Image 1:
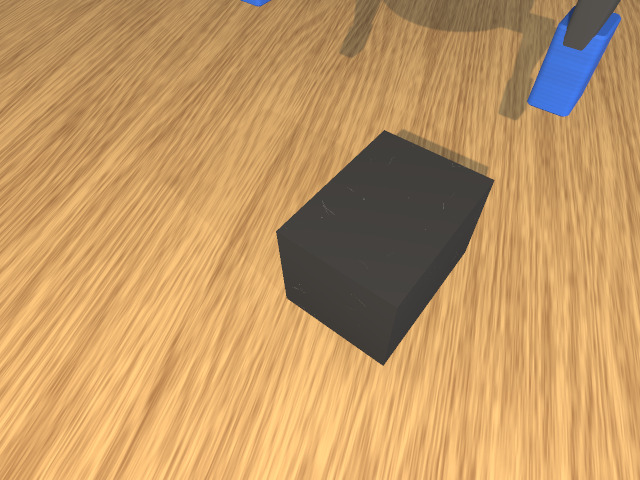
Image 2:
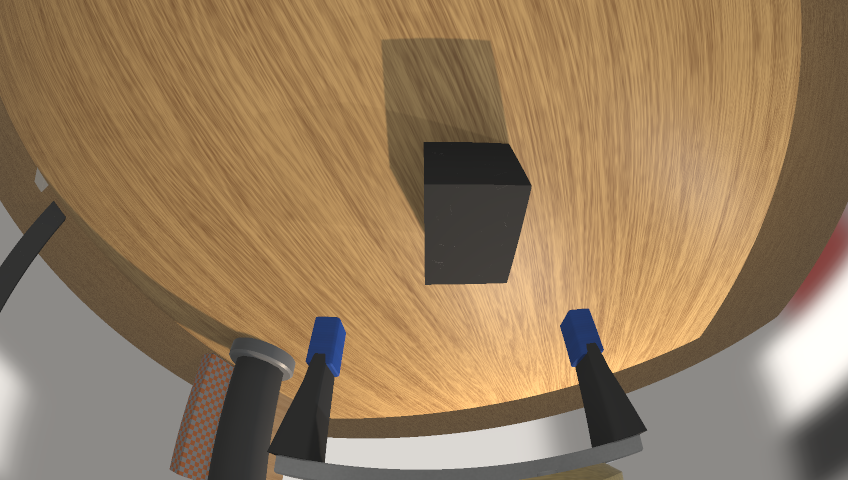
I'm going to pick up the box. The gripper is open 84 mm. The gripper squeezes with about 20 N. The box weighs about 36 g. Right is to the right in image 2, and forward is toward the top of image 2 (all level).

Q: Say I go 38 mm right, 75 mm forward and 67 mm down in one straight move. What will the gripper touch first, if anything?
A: Nothing
